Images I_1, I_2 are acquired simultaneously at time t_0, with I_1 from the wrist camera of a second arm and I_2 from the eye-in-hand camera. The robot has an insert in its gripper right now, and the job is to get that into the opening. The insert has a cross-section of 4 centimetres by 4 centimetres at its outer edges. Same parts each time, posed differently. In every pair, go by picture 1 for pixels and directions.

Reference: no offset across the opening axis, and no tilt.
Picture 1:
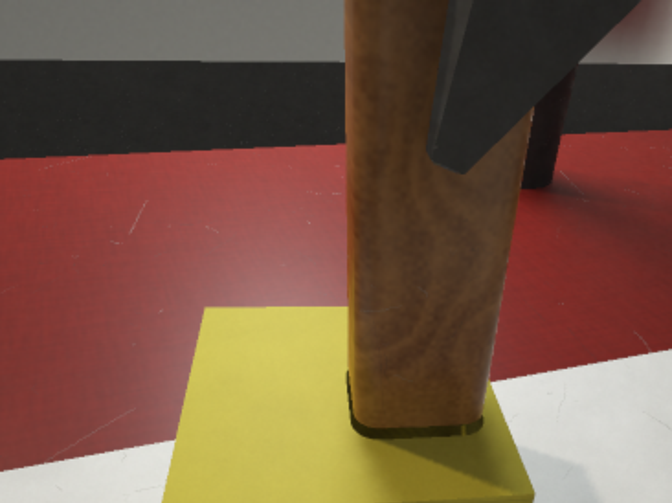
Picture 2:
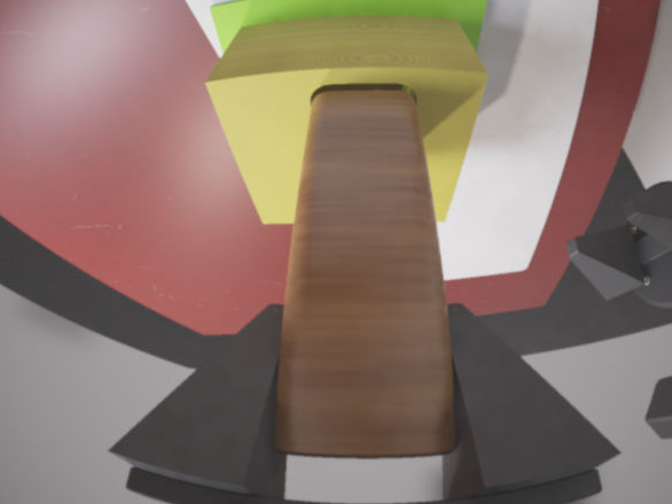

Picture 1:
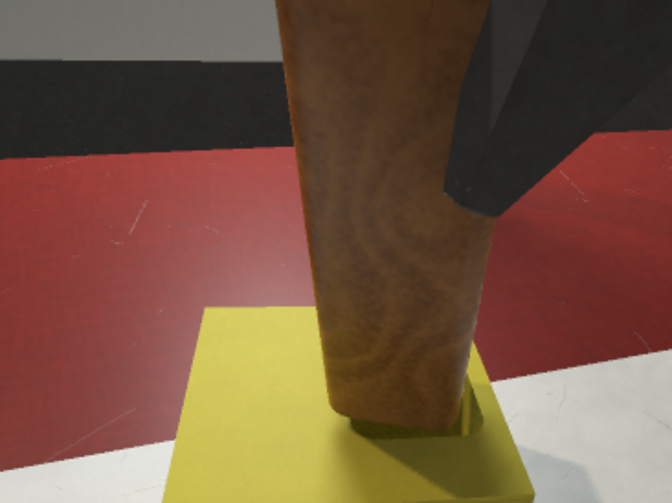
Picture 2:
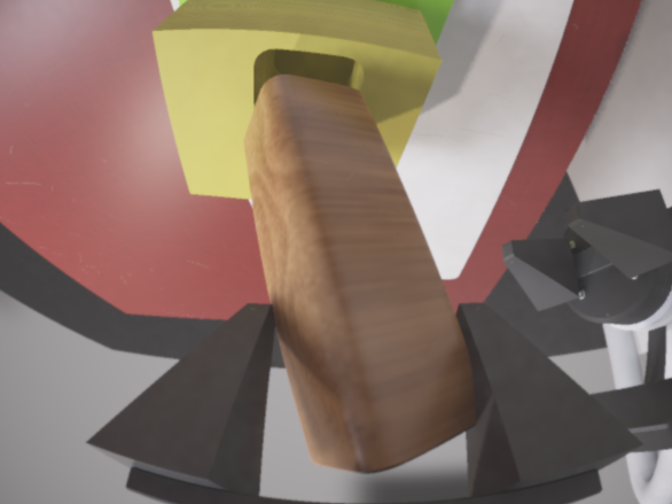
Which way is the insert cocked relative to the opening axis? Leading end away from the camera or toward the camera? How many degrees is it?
Away, 18 degrees

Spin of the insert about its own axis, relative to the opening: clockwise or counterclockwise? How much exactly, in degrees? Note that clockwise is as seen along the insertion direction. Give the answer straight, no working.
Clockwise, 16 degrees

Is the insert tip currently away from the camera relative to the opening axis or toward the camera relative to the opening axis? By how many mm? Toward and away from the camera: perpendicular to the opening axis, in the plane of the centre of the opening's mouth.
Toward, 0.7 mm

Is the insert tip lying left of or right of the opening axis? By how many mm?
Left, 4.3 mm
